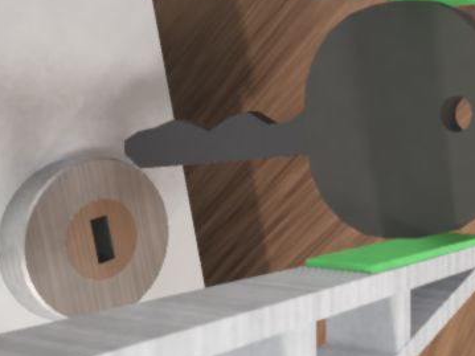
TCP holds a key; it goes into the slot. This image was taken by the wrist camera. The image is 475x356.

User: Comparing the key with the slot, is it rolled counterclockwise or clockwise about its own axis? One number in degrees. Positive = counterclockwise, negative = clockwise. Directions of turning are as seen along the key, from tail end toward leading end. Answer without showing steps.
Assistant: -11

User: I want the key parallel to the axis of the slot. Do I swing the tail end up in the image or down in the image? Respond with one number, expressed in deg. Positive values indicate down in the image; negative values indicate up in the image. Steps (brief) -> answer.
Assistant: Leading end at (131, 147)
50 mm back along its center line: (426, 117)
If it were straight, that would be at (430, 138)
The difference has a component of 20.0 px up in the image
At about 8.79 px/mm, that's 20.0 / 8.79 = 2.3 mm
Its tail end leans asin(2.3 / 50) = 3° that way, so its leading end points down in the image
Final answer: 3

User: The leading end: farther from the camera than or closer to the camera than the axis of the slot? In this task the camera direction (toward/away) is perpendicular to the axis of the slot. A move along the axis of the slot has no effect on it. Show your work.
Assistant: Leading end at (131, 147), slot at (102, 239)
Gap along the axis ≈ 12.3 mm
Pushed straight in, it lands at (74, 149)
Its miss has a component of 33.2 px closer to the camera
Scale that way ≈ 6.11 px/mm
Offset = 33.2 / 6.11 = 5.4 mm
Final answer: Closer

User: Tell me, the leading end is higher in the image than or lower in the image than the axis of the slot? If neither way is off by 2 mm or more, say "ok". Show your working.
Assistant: Leading end at (131, 147), slot at (102, 239)
Gap along the axis ≈ 12.3 mm
Pushed straight in, it lands at (74, 149)
Its miss has a component of 90.3 px up in the image
Scale that way ≈ 6.74 px/mm
Offset = 90.3 / 6.74 = 13.4 mm
Final answer: Higher

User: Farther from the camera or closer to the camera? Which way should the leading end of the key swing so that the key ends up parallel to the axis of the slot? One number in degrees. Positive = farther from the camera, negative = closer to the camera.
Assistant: -1
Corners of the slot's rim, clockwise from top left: (89, 220), (106, 214), (115, 258), (98, 264)
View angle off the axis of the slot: 37 degrees
